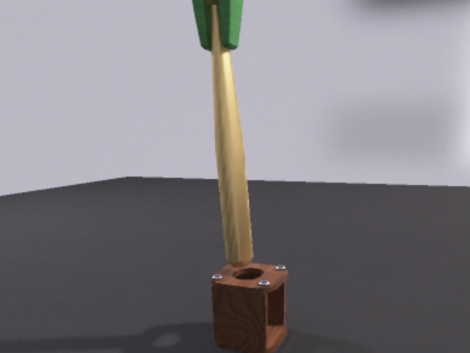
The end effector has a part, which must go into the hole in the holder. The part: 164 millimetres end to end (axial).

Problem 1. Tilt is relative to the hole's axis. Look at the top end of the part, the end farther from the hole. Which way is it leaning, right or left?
Left

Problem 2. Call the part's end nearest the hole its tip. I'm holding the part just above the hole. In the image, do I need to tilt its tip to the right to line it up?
No

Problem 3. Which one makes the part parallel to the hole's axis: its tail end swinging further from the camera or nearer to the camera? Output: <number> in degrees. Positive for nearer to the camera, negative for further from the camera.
3

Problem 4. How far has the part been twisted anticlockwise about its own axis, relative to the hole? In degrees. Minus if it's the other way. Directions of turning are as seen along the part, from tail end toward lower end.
-22

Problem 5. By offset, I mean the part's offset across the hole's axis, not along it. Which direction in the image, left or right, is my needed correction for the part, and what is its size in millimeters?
Right, 4 mm

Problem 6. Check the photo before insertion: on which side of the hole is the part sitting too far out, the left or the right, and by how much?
The left, 4 mm

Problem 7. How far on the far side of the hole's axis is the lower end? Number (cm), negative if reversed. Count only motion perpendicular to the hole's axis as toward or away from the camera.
0.2

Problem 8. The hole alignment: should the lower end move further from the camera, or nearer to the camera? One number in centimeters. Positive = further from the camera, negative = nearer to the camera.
-0.2

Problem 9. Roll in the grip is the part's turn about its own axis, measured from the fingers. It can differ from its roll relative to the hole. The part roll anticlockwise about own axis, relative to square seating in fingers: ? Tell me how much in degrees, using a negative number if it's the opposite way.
-22
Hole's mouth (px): (248, 273)
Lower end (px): (240, 265)
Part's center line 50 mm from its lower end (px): (232, 171)
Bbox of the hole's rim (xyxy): [232, 268, 263, 279]
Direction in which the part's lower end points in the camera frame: [0.08, 0.96, 0.28]
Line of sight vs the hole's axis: 70 degrees
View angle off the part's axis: 75 degrees
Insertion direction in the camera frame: [0.01, 0.94, 0.34]
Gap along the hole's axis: 0.4 cm
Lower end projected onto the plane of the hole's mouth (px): (240, 272)
